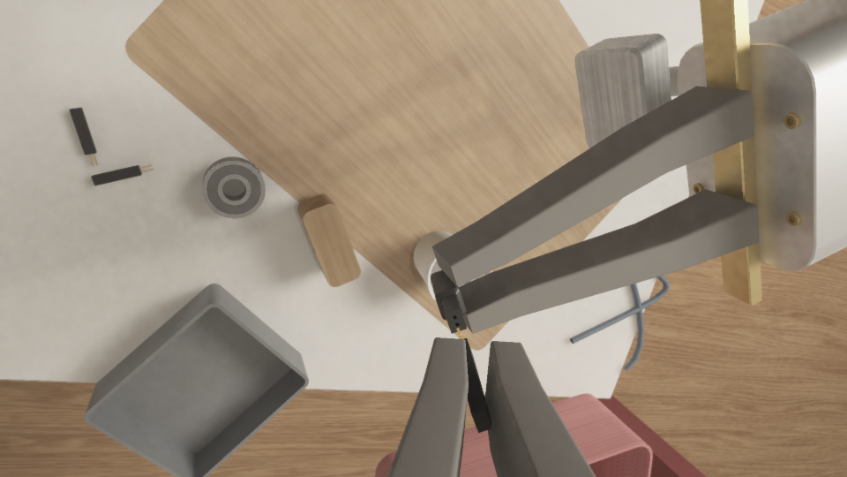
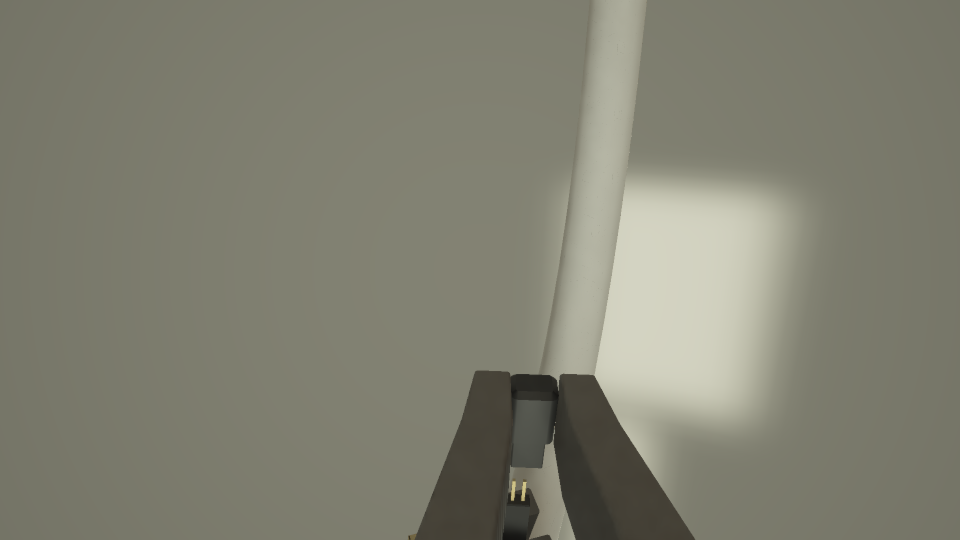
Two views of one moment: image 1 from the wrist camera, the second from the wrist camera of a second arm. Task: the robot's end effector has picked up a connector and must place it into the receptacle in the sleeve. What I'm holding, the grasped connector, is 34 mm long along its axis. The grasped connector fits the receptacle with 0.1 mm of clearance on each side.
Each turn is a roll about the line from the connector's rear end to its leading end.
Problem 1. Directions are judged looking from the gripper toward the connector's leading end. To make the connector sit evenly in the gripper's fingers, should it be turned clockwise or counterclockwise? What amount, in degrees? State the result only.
Clockwise, 21°
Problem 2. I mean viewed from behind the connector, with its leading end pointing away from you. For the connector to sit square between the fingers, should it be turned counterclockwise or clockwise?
Clockwise
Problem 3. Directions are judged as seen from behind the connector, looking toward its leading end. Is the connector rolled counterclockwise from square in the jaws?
Yes
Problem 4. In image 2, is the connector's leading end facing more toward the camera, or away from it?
Toward
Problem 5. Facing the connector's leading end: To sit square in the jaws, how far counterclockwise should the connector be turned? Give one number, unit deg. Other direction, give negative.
21
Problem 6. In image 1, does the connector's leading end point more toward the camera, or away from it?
Away
